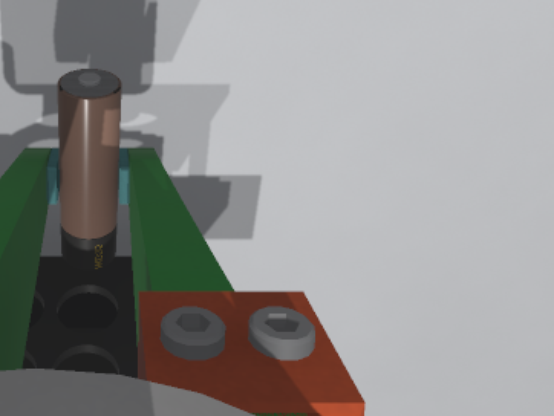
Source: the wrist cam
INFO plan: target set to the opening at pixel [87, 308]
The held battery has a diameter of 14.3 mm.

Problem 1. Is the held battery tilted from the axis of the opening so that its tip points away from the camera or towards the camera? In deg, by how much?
0°
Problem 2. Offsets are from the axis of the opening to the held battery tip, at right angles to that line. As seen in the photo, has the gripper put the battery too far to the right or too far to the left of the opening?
It has put it too far to the right.
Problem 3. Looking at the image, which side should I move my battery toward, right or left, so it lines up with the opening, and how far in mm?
Left, 0.6 mm
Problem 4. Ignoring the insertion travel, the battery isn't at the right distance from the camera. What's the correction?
Bring it closer to the camera.
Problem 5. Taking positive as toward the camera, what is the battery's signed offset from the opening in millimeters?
-8.1 mm
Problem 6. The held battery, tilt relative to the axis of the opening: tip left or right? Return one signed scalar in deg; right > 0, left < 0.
-1
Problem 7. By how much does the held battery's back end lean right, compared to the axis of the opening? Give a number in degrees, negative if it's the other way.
1
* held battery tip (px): [88, 250]
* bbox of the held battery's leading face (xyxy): [61, 232, 115, 270]
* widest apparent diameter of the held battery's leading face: 55 px
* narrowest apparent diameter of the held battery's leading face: 39 px
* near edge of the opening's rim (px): [87, 333]
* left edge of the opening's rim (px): [56, 309]
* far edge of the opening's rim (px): [87, 284]
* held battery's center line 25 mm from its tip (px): [89, 173]
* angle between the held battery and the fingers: 74°
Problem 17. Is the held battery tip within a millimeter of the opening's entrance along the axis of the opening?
no
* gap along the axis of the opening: 12.1 mm
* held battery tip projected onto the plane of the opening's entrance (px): [89, 284]
